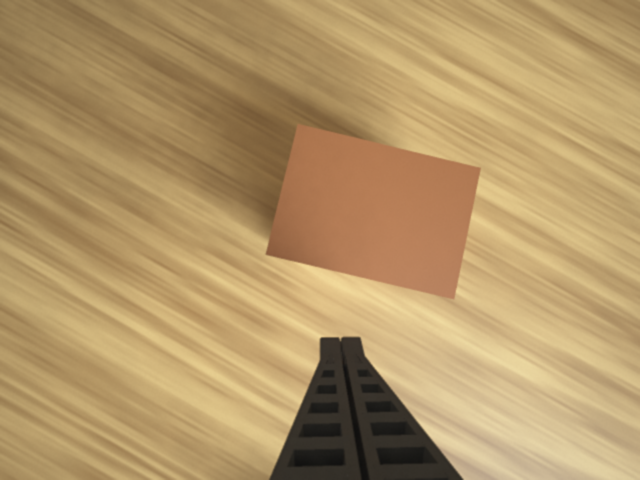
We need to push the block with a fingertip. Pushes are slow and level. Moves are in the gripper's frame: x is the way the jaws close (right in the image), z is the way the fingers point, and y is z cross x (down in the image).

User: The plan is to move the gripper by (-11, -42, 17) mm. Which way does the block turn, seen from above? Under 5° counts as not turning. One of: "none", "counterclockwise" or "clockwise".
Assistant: clockwise
